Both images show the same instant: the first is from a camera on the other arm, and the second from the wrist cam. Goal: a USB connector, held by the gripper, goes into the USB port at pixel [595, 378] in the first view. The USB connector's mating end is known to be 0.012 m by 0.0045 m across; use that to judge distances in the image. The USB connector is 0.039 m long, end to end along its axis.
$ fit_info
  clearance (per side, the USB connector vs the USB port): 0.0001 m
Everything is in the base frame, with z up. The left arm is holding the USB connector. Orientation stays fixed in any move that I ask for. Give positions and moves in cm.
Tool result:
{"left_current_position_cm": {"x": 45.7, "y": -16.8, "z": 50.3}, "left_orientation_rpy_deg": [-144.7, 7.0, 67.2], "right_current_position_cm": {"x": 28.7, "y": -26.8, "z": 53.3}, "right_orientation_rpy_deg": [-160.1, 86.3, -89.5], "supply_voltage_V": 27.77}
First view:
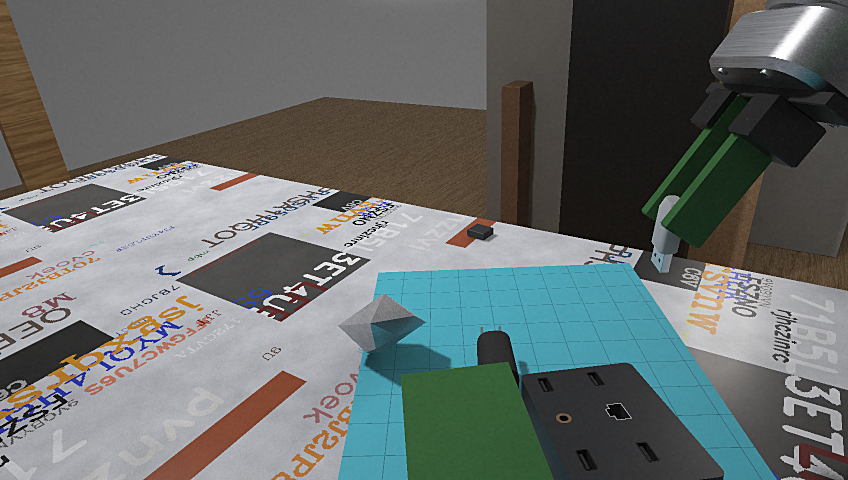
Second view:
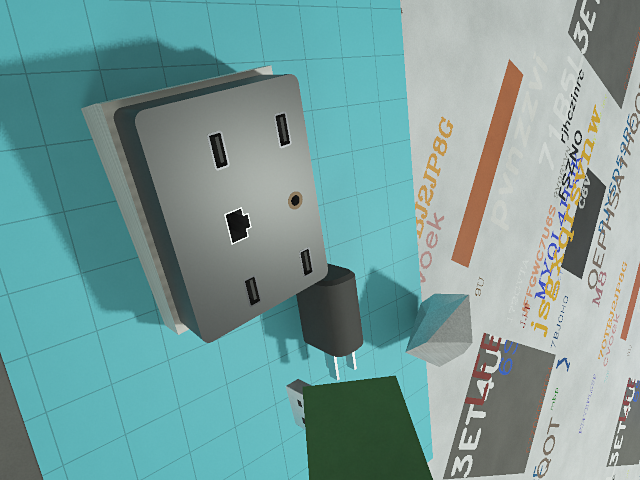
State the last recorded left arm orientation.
[-144.7, 7.0, 67.2]
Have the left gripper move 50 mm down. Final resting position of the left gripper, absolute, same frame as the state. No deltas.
{"x": 45.7, "y": -16.8, "z": 45.3}
